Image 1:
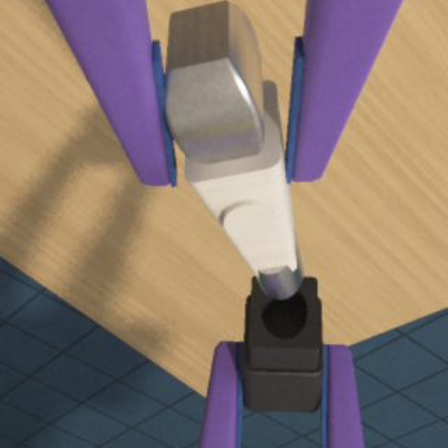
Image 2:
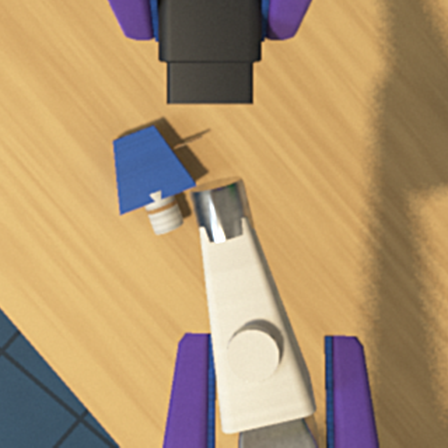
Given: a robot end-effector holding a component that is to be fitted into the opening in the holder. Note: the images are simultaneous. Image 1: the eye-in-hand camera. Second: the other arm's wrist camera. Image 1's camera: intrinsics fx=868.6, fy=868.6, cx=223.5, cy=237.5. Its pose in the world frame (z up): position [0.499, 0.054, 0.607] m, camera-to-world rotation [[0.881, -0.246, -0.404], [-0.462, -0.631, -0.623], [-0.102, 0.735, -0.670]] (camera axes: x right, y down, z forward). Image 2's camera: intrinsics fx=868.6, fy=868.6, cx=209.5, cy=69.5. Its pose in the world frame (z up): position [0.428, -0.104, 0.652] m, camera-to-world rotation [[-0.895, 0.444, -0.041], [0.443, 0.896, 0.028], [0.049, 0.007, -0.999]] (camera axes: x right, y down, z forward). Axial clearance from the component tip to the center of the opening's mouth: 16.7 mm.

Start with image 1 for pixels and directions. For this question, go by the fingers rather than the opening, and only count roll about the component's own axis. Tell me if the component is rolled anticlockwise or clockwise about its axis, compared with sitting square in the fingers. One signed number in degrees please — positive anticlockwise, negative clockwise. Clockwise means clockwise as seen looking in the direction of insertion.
-1

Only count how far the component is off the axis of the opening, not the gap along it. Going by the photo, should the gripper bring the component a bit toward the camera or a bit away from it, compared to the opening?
A bit away from the camera, 2.4 mm.

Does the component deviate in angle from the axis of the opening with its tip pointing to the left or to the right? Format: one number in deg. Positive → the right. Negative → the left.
14

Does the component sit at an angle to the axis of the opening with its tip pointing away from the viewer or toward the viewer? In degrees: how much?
5° away

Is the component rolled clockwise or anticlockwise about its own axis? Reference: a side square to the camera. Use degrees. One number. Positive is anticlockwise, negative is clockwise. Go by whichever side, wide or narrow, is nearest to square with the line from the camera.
-13

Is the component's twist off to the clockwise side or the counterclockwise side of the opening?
counterclockwise

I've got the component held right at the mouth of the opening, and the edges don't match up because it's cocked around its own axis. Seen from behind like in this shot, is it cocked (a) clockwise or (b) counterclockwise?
b

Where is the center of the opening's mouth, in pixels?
(284, 310)

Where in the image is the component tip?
(281, 270)

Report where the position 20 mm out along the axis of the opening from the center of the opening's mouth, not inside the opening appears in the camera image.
(286, 252)

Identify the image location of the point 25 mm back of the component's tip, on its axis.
(255, 195)

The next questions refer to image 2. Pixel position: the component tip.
(215, 183)

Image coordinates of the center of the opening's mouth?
(210, 99)

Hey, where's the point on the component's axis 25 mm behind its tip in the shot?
(245, 307)

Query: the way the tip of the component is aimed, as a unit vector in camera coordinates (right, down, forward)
[-0.24, -0.97, 0.03]

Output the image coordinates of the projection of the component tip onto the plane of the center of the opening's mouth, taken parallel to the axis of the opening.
(215, 100)

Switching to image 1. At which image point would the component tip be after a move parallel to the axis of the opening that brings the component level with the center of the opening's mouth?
(279, 318)

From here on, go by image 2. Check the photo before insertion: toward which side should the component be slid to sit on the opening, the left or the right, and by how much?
The left, 1.2 mm
